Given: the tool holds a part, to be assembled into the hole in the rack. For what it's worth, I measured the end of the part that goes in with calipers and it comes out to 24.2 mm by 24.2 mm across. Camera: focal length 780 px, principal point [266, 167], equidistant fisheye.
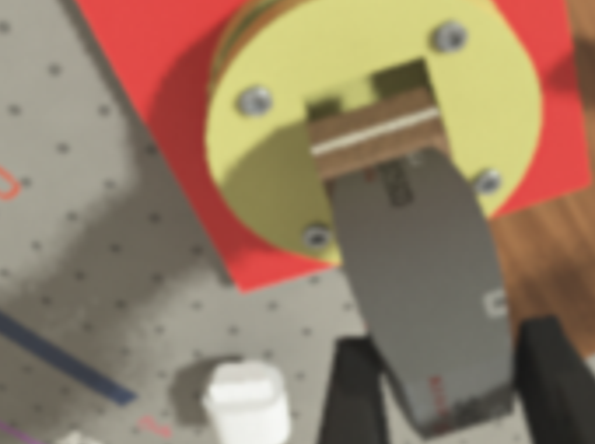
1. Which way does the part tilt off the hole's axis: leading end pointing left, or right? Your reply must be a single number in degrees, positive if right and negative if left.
-3
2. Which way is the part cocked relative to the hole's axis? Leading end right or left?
Left
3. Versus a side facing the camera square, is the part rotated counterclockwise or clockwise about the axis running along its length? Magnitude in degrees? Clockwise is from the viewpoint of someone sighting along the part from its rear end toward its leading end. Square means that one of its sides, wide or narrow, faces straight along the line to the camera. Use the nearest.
Clockwise, 2°
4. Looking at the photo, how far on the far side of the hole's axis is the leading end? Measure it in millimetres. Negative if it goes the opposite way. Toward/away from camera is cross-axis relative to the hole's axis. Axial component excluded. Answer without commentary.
1.7
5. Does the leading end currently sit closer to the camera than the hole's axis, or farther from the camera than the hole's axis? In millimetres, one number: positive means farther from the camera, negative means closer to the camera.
1.7
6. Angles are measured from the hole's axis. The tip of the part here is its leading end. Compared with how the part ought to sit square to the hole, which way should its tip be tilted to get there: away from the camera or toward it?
Away from the camera
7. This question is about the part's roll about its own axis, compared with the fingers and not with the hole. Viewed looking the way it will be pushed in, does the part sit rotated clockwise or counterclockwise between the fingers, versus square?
counterclockwise
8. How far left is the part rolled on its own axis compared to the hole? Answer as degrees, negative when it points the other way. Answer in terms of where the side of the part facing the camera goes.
-2
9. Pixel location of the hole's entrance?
[378, 128]
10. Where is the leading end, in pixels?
[378, 147]
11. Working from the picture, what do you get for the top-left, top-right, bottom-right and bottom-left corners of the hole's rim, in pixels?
[296, 97], [424, 55], [453, 157], [336, 194]
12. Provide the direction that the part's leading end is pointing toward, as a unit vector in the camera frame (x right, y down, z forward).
[-0.11, -0.64, 0.76]
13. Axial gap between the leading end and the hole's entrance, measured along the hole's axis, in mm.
4.2 mm
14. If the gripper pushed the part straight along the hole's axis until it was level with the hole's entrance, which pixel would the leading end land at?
[375, 136]
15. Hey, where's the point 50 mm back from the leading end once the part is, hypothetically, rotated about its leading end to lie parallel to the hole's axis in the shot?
[428, 337]
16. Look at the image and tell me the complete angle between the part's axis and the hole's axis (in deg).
5°
